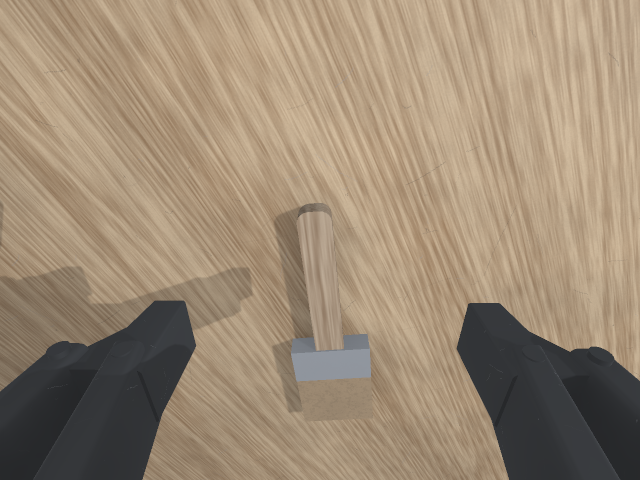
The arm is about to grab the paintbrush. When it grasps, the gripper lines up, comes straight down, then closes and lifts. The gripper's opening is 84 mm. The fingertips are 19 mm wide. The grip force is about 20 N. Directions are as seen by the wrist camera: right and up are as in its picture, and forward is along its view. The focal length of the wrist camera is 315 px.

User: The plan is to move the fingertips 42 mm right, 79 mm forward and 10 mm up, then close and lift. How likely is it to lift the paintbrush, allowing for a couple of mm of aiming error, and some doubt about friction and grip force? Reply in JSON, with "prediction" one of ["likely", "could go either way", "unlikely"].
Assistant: {"prediction": "unlikely"}

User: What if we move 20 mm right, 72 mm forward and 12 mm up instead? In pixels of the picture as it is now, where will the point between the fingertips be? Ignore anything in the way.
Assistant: (360, 267)

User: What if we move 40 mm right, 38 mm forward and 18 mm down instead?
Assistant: (416, 342)

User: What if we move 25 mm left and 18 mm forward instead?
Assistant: (257, 312)

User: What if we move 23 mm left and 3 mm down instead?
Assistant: (252, 337)

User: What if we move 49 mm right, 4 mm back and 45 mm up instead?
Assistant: (490, 179)

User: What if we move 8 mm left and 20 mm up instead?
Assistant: (300, 261)

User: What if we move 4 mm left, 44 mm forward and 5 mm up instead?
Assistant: (314, 287)

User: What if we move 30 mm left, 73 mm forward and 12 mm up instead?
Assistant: (267, 266)
